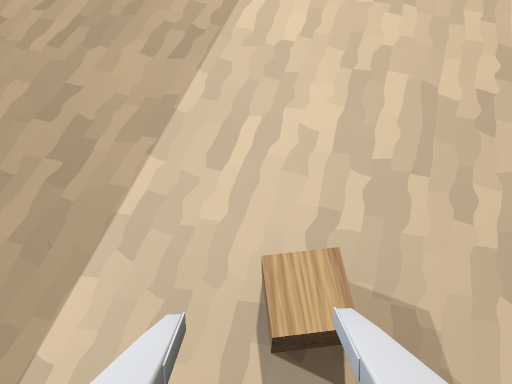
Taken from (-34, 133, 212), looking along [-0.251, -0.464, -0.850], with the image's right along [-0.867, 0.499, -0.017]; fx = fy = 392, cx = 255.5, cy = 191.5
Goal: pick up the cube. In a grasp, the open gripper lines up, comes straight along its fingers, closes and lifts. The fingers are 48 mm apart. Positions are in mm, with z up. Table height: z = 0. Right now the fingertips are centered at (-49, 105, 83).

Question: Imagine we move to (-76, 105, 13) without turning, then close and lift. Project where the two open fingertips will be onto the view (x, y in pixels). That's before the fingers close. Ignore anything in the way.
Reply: (258, 329) and (356, 326)

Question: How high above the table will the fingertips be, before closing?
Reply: 13 mm

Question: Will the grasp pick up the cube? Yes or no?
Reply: Yes

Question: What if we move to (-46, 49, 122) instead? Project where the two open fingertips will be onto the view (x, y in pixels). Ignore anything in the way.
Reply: (77, 131) and (235, 125)

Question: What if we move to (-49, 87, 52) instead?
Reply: (180, 302) and (297, 298)

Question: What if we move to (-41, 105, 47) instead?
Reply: (180, 354) and (302, 350)

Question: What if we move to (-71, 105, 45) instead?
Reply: (247, 317) and (362, 313)

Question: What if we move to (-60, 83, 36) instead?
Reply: (204, 294) and (309, 290)

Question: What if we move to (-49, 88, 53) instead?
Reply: (181, 303) and (299, 299)
